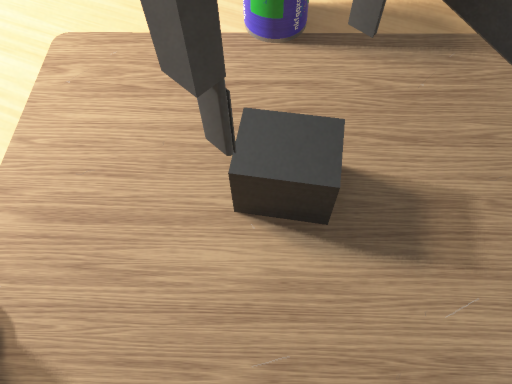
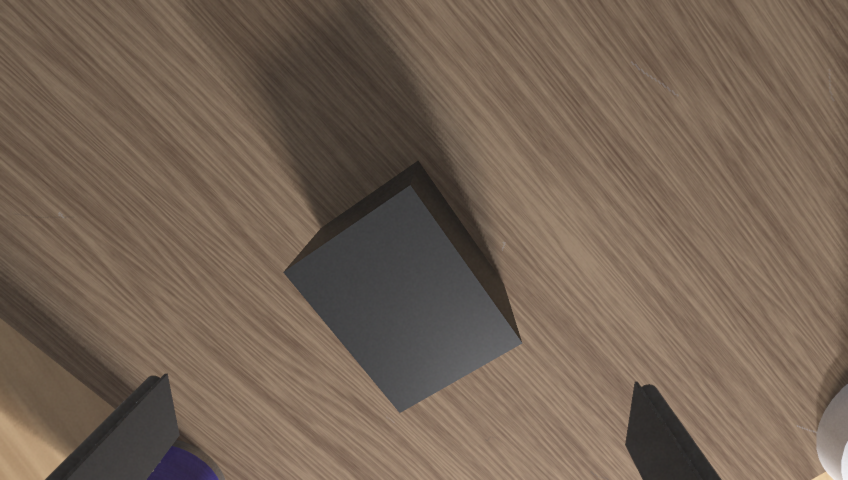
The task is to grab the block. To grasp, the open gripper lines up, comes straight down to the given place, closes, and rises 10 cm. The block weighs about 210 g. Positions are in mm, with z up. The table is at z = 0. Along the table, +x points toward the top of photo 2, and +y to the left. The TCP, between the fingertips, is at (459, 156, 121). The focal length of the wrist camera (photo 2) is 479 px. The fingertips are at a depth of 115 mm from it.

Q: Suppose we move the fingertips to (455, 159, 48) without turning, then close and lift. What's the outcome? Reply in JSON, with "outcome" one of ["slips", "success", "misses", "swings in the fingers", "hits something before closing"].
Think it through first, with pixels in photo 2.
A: Open fingertips: (269, 294) and (550, 297)
Their height above the table: 48 mm
Way in: clear.
The fingers overlap it by 9 mm from their tips.
Width at the pads: 79 mm
Once gripped, the pads press on it about 20° from head-on.
Weight: about 210 g
Center of mass: (409, 278), 1 mm horizontally from the middle of where it's gripped
The pads can hold that.
Answer: {"outcome": "success"}

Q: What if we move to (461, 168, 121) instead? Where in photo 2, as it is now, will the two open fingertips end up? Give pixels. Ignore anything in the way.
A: (123, 394) and (578, 402)

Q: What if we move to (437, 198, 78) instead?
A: (134, 374) and (449, 379)
